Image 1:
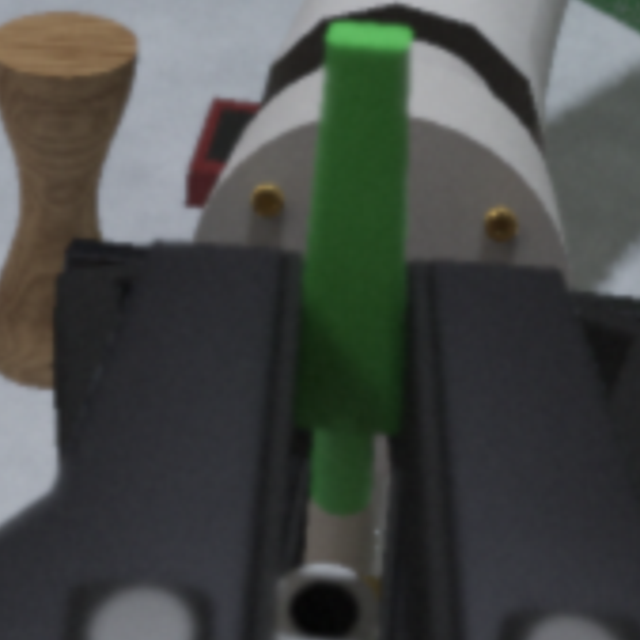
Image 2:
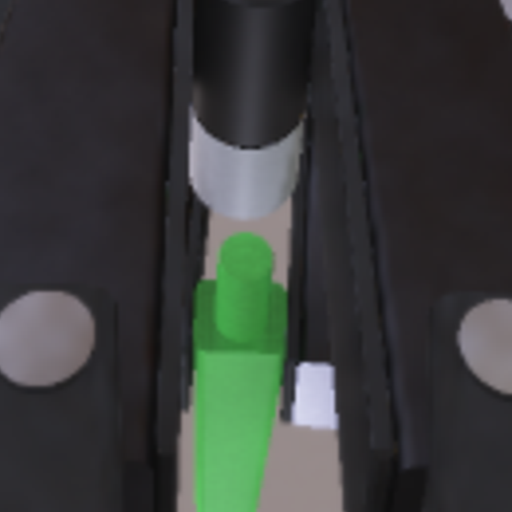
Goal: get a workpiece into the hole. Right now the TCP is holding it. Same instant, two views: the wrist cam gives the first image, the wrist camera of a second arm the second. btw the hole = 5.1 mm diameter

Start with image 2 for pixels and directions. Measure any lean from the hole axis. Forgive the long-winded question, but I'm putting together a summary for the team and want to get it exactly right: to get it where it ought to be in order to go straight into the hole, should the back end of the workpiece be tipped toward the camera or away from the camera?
Away
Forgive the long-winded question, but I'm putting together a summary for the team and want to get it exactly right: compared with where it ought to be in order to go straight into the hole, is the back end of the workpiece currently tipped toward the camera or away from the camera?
Toward
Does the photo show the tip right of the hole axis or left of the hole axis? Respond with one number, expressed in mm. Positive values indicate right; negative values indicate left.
1
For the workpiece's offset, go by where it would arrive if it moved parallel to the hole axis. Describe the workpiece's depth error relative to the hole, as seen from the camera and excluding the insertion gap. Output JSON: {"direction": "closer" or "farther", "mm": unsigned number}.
{"direction": "closer", "mm": 2}
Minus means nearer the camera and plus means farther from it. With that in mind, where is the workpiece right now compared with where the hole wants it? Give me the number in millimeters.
-2 mm
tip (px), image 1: [341, 495]
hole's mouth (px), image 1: [324, 609]
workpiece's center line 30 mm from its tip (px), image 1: [365, 114]
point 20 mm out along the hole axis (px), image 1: [338, 392]
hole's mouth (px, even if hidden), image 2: [243, 167]
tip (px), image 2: [246, 256]
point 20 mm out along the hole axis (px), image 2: [233, 306]
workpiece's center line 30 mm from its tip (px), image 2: [228, 468]
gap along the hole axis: 9 mm
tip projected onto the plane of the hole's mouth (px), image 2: [251, 187]
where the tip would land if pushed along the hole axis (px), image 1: [334, 592]
